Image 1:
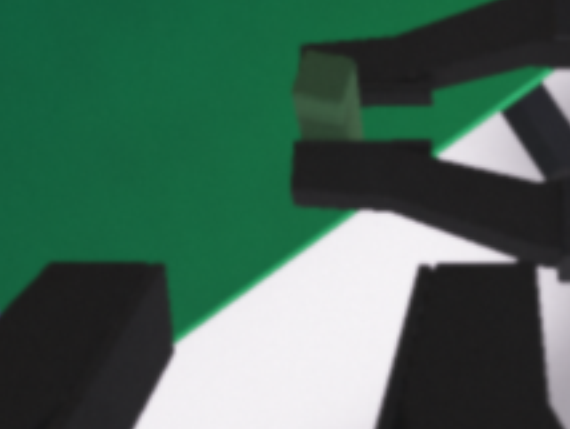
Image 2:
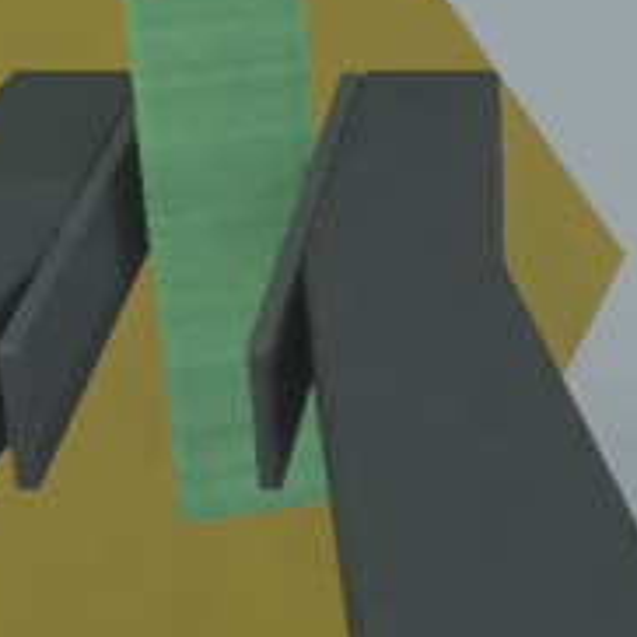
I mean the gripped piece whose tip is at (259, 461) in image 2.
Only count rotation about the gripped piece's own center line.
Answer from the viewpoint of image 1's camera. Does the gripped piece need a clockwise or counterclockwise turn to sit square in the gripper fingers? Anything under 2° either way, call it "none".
counterclockwise
